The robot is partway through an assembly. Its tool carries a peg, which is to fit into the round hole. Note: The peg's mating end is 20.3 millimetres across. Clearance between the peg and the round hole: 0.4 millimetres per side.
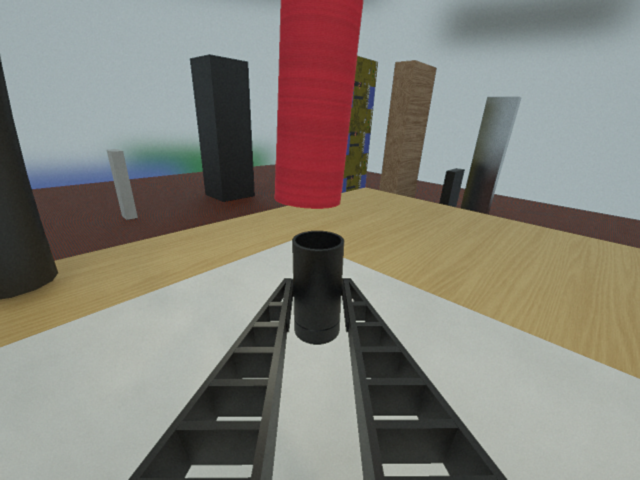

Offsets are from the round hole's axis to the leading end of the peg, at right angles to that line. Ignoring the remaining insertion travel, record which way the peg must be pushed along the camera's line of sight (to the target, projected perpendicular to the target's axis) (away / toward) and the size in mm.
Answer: Away, 35.0 mm

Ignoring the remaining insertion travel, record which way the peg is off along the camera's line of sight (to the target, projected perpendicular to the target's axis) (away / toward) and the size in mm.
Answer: Toward, 35.0 mm

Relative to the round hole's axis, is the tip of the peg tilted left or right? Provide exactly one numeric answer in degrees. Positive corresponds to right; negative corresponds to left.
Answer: -4.1

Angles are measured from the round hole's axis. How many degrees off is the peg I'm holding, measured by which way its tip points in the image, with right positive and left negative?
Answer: -4.1°

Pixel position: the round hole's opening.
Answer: [318, 239]

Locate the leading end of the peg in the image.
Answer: [307, 199]

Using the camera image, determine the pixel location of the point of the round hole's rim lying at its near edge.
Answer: [318, 249]

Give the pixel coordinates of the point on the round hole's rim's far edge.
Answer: [318, 231]

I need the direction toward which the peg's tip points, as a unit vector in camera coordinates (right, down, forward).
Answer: [-0.09, 0.93, 0.36]

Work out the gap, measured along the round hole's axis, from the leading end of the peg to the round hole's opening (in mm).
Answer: 28.1

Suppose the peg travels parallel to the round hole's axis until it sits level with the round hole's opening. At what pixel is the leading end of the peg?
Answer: [307, 278]

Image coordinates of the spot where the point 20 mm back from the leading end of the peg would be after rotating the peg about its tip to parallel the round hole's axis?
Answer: [307, 130]

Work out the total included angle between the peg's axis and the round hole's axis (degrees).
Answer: 4.3
